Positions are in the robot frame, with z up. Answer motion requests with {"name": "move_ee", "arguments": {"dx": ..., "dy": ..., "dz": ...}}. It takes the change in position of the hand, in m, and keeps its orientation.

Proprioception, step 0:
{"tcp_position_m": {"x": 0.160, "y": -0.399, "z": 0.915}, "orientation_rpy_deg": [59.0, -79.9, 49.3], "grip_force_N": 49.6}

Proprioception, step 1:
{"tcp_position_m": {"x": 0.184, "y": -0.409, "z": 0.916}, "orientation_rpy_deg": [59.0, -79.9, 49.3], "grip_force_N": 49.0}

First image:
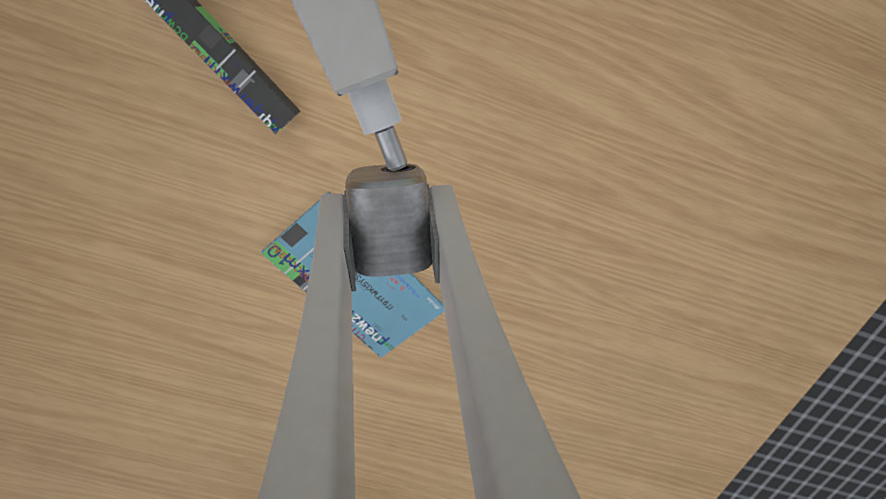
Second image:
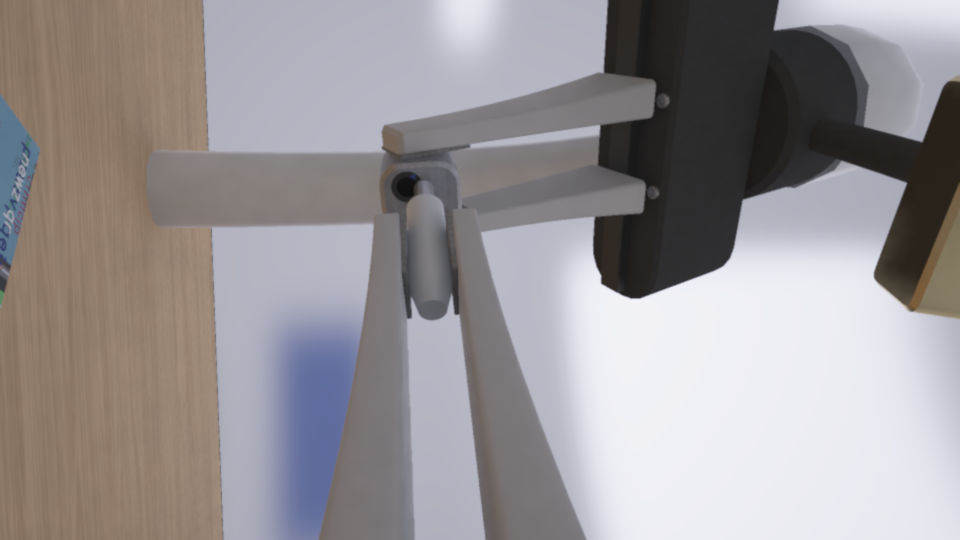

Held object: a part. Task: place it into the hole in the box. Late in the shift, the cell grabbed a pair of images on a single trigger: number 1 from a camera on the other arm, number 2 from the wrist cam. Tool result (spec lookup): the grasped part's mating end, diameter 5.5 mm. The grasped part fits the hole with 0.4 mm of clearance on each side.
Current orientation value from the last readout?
[59.0, -79.9, 49.3]

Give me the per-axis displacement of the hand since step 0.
{"x": 0.024, "y": -0.010, "z": 0.001}

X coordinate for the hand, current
0.184
